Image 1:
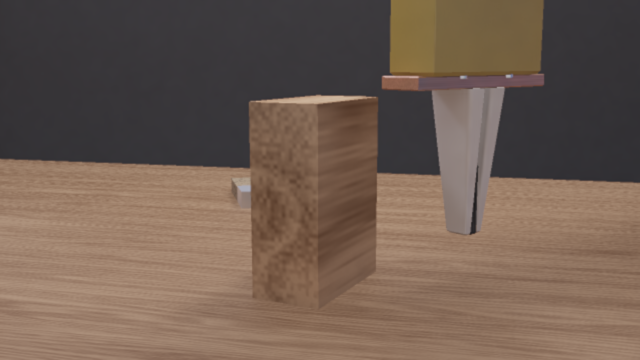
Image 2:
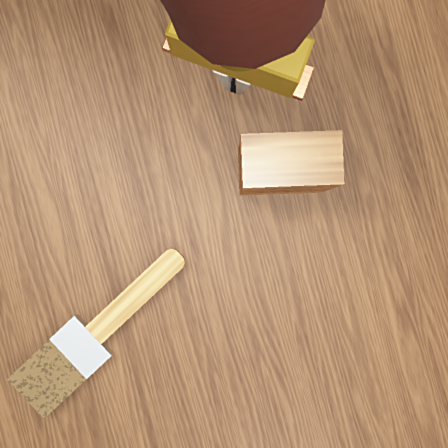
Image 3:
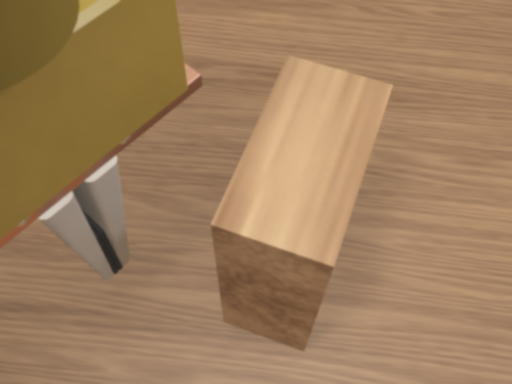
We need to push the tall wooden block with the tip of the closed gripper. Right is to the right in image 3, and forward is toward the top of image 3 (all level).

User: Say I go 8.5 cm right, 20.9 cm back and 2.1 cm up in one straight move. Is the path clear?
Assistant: Yes
